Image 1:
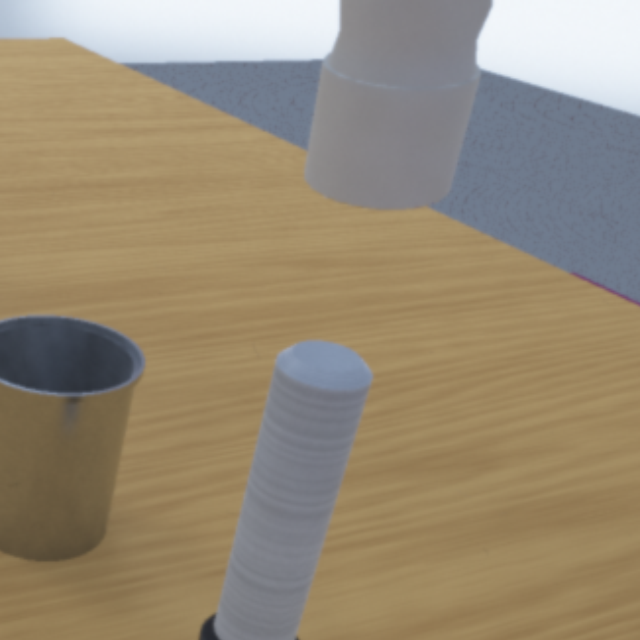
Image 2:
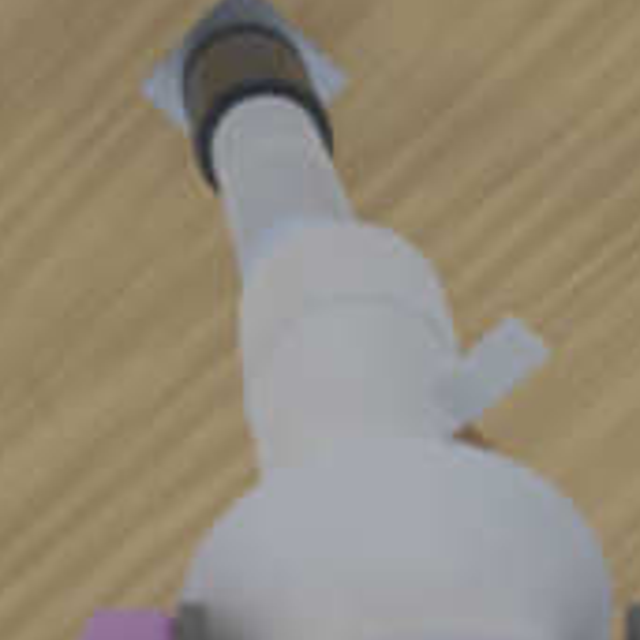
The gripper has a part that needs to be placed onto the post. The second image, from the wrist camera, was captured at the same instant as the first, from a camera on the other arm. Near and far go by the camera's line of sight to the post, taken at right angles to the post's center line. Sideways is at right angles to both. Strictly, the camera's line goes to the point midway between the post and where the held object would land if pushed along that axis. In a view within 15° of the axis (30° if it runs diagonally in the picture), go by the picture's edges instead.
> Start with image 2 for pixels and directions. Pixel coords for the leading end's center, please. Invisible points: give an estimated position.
(341, 315)
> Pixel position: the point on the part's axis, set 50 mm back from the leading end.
(392, 609)
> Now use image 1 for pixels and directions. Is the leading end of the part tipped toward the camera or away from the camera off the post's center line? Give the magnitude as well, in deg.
away, 7°
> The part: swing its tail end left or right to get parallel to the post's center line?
right
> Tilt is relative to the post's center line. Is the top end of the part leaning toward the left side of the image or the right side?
Left side
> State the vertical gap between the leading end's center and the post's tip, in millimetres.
25.4 mm
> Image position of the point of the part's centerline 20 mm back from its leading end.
(407, 33)
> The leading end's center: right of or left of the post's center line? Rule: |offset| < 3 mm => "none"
none
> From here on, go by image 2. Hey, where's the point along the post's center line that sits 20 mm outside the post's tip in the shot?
(332, 344)
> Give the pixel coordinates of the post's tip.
(311, 281)
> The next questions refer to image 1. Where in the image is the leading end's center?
(375, 181)
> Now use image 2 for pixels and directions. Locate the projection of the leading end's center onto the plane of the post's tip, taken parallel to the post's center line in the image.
(313, 237)
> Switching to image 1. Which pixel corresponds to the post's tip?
(327, 355)
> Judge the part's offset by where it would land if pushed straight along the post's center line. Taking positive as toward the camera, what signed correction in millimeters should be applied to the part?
+5.0 mm
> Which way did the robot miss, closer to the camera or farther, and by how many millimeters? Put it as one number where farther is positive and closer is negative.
+5.0 mm
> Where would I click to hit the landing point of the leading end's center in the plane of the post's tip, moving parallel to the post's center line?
(332, 343)
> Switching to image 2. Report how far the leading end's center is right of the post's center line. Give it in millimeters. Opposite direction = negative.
1.8
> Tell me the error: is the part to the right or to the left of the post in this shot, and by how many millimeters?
To the right, 1.8 millimeters
